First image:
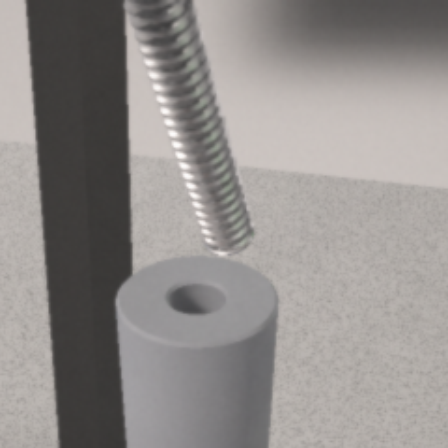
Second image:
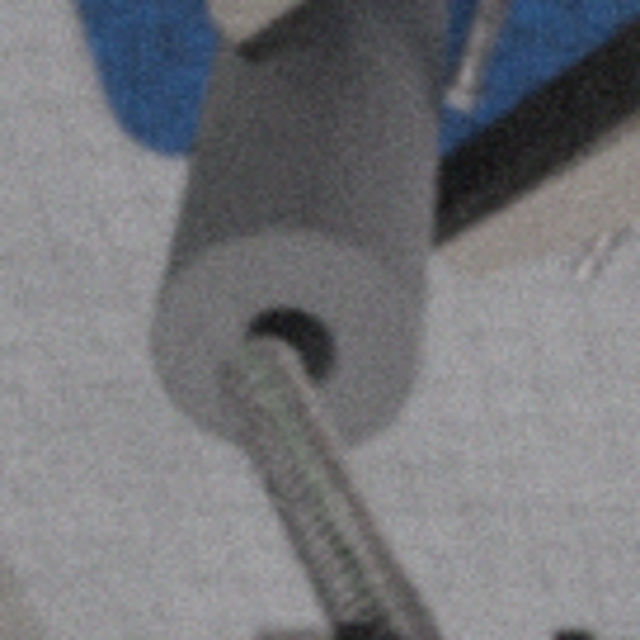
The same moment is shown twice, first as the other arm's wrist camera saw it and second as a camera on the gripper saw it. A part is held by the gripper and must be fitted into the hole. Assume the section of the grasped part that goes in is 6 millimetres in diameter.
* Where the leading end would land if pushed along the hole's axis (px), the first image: [227, 304]
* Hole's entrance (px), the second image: [286, 351]
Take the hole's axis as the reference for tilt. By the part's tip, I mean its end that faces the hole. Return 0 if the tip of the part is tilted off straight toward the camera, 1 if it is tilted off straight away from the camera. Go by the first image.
1
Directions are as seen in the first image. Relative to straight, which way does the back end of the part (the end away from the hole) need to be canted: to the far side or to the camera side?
Far side
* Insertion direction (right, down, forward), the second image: [0.04, -0.63, 0.77]
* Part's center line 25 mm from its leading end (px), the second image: [369, 600]
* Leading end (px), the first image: [229, 237]
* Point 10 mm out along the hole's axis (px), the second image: [274, 432]
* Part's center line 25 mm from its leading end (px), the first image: [170, 40]
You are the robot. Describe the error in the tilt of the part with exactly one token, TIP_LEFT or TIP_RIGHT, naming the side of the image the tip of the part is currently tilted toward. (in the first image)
TIP_RIGHT
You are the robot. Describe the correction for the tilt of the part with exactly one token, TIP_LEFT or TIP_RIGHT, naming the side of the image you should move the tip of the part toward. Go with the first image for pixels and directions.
TIP_LEFT
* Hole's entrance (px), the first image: [197, 296]
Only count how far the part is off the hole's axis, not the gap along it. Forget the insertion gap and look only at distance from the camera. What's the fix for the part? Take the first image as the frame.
Move it away from the camera.
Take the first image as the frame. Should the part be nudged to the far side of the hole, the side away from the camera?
Yes
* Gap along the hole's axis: 8.8 mm
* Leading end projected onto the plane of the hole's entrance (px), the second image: [269, 303]
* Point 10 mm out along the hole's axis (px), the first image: [196, 220]
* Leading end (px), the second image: [258, 373]
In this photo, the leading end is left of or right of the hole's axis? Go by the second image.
Left
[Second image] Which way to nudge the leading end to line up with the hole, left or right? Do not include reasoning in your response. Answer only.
Right
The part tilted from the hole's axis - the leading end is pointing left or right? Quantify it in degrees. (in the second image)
Left, 20°
